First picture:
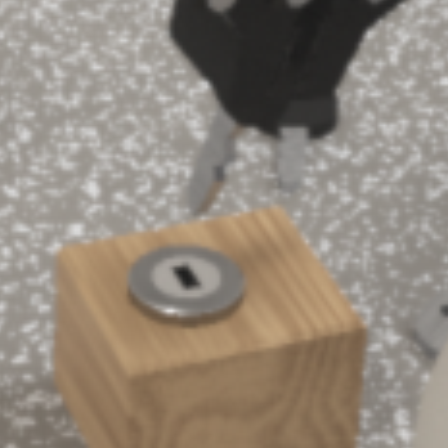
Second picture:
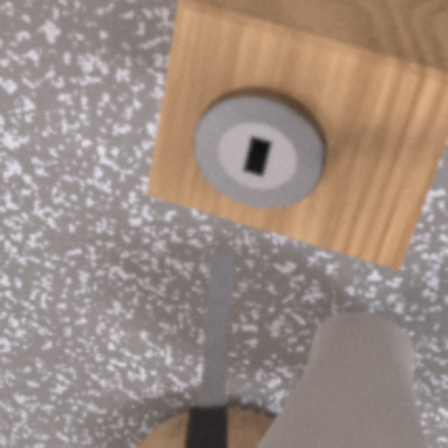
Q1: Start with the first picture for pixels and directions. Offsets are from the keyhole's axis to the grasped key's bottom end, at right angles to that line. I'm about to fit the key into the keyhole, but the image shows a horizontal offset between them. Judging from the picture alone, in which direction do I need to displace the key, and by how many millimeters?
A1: Left, 1.4 mm.

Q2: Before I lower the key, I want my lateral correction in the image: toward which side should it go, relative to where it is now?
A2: The left.

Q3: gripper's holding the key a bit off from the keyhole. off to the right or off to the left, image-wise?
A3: to the right

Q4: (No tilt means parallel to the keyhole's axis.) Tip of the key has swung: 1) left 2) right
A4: 1

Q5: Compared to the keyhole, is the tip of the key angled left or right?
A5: Left.

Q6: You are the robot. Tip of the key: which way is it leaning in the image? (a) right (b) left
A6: b

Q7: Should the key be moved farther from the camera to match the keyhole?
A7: Yes

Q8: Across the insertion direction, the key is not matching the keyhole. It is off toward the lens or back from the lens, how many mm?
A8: Toward the lens, 3.1 mm.

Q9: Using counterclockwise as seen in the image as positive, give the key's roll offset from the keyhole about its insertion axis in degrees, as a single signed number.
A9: 10

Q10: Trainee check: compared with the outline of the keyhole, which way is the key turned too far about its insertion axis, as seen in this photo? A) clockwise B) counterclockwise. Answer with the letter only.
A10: B

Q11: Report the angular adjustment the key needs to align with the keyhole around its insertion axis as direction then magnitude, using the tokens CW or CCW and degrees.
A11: CW 10
